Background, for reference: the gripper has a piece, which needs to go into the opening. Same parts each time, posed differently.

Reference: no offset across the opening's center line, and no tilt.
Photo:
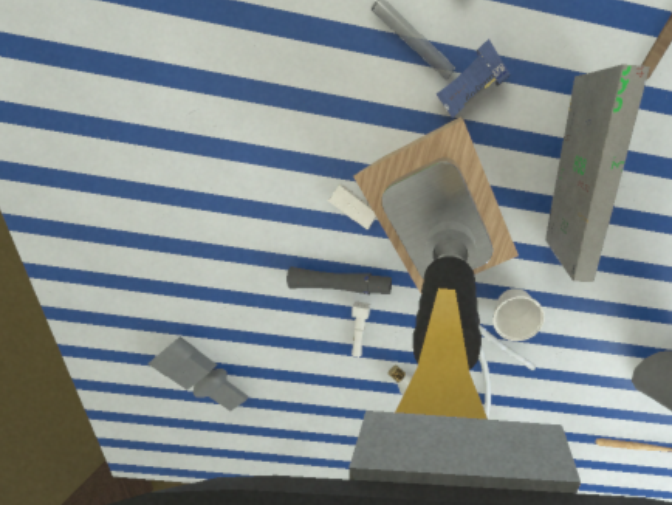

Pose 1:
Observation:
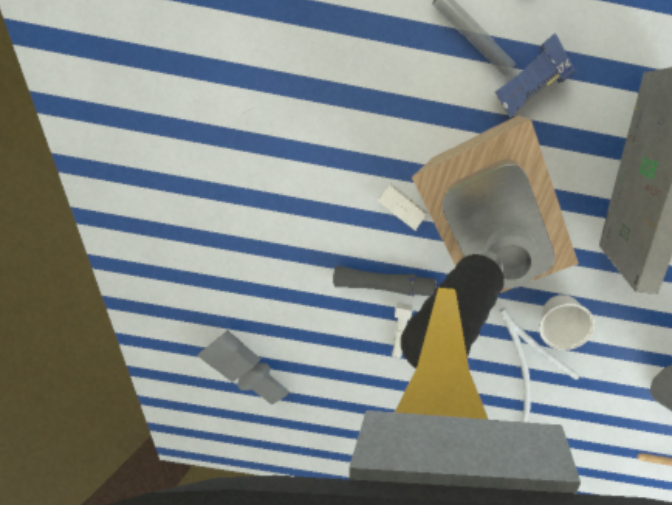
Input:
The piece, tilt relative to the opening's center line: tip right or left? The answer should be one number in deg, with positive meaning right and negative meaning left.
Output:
15.4

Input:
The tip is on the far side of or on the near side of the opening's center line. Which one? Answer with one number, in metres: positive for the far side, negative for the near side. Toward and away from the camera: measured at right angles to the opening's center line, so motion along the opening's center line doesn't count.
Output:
-0.0043
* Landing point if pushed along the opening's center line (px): (486, 257)

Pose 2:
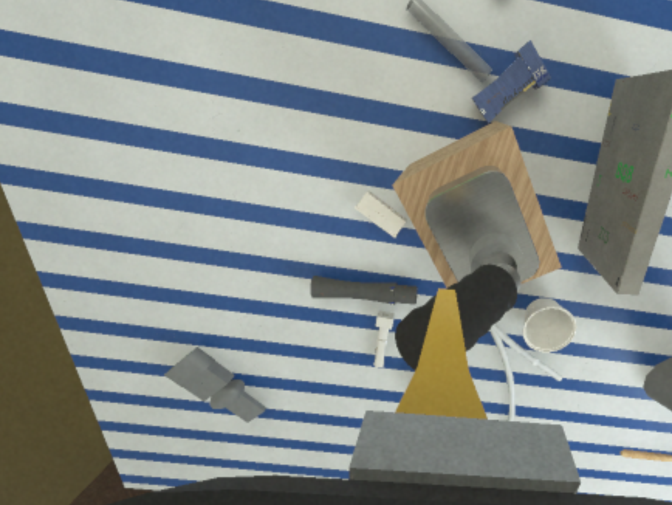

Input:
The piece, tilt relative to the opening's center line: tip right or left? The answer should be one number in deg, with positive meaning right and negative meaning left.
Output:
27.5

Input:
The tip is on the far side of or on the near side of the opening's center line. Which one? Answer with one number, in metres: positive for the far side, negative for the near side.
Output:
0.0008
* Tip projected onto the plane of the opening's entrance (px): (502, 269)

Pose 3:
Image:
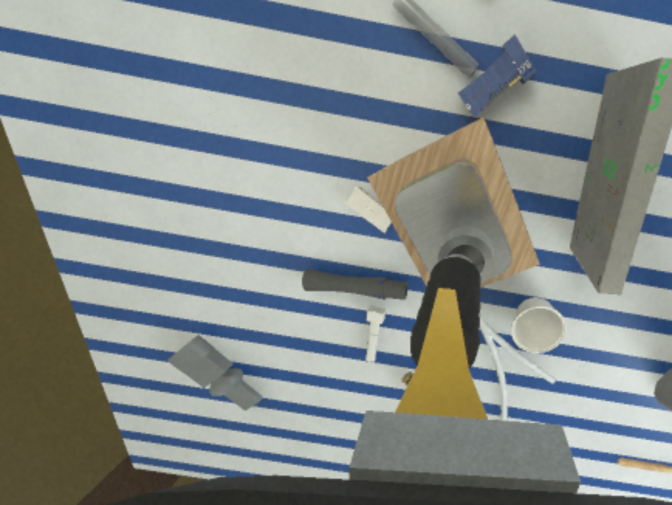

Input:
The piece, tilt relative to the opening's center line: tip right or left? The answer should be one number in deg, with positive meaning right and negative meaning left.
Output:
0.0

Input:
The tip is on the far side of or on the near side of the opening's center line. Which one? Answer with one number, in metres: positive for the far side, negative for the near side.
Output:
0.0023
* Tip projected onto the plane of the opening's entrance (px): (457, 265)

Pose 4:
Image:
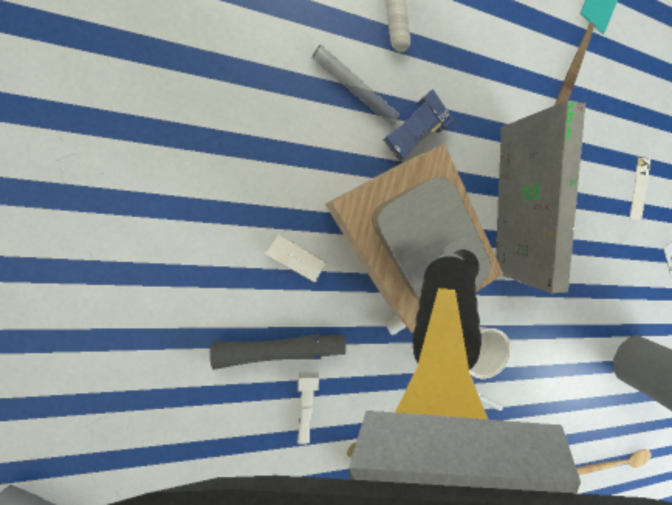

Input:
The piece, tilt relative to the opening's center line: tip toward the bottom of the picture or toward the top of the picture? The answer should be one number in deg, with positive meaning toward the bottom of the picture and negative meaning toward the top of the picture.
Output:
-20.8

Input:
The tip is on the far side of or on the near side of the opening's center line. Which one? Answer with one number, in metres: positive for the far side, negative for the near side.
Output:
-0.0082
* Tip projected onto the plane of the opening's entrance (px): (447, 267)

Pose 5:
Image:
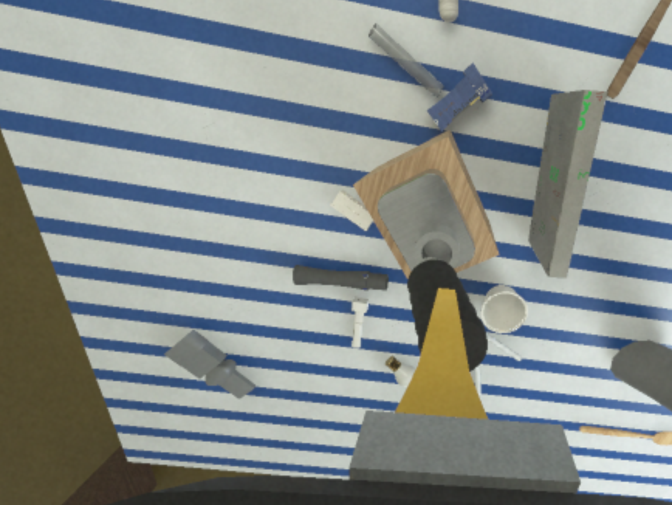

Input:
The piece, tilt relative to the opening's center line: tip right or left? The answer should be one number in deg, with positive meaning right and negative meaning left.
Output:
-10.3

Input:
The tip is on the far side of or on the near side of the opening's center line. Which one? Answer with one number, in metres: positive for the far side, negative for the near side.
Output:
-0.0085
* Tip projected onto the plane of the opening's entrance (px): (434, 241)

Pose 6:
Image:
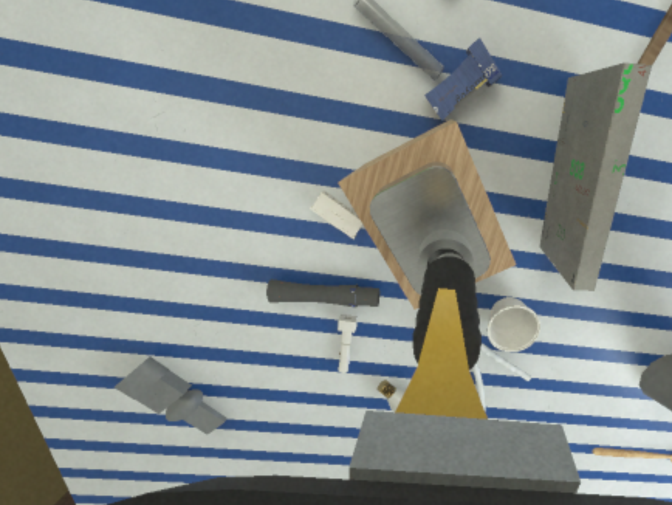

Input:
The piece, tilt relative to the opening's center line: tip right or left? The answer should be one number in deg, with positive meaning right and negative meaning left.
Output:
2.7

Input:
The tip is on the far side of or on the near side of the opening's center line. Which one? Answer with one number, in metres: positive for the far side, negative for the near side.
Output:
0.0003
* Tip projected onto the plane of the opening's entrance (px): (449, 266)

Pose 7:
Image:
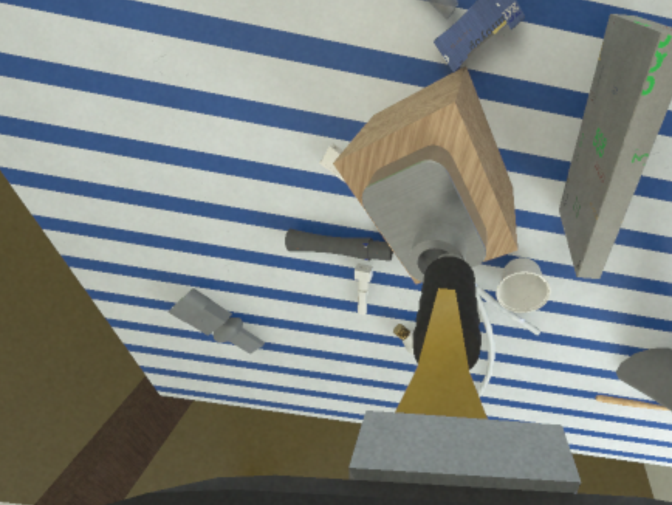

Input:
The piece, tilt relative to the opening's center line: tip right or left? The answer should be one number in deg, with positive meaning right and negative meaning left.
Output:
-2.0
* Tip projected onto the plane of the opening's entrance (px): (450, 266)
